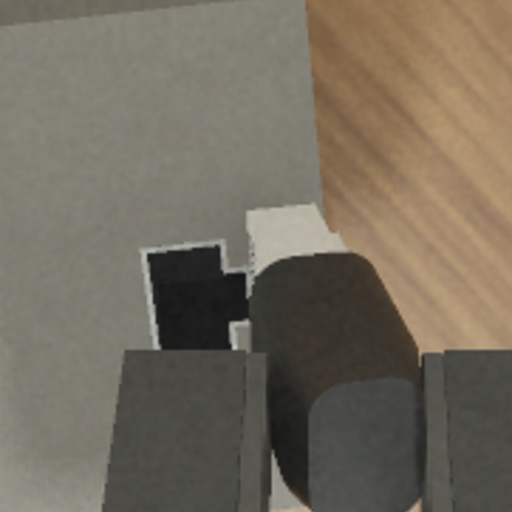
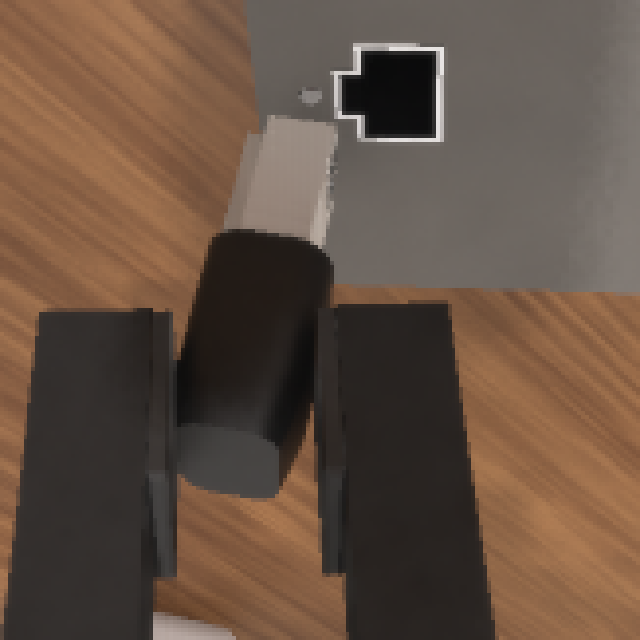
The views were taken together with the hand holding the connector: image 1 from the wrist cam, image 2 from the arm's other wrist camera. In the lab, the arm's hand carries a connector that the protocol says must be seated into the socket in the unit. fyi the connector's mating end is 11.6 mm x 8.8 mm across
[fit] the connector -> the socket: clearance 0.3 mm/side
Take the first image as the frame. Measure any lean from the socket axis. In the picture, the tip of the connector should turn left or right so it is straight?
right
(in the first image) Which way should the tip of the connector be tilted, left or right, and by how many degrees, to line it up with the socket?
Right, 7 degrees
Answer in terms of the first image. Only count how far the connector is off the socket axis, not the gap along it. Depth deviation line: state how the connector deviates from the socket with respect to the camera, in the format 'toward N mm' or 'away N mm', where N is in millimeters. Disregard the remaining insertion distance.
toward 5 mm
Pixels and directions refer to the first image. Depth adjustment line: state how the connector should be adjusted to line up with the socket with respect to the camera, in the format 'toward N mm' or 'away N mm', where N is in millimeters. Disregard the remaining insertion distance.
away 5 mm
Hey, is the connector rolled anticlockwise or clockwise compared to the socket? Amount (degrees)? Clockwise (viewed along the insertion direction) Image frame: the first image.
clockwise, 4 deg
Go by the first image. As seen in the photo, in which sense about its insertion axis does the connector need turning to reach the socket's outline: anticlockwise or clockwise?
anticlockwise
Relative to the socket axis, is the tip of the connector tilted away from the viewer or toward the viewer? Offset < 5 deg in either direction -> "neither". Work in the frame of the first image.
neither
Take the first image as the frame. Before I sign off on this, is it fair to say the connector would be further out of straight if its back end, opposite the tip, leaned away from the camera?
No
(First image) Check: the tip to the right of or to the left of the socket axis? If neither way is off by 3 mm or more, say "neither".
right
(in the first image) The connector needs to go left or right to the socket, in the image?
Left
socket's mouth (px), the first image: (190, 302)
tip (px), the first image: (282, 260)
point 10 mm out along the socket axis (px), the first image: (193, 356)
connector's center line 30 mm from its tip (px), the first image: (352, 420)
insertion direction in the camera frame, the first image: [-0.12, -0.41, 0.91]
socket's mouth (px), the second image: (399, 95)
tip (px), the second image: (303, 155)
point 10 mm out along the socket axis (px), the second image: (393, 175)
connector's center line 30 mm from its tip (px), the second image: (239, 414)
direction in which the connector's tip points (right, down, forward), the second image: [0.21, -0.86, 0.47]
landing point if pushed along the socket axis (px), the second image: (305, 130)
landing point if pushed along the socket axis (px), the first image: (279, 244)
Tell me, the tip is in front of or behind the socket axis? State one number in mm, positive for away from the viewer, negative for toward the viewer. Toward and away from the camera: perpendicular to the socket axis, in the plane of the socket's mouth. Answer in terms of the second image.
6
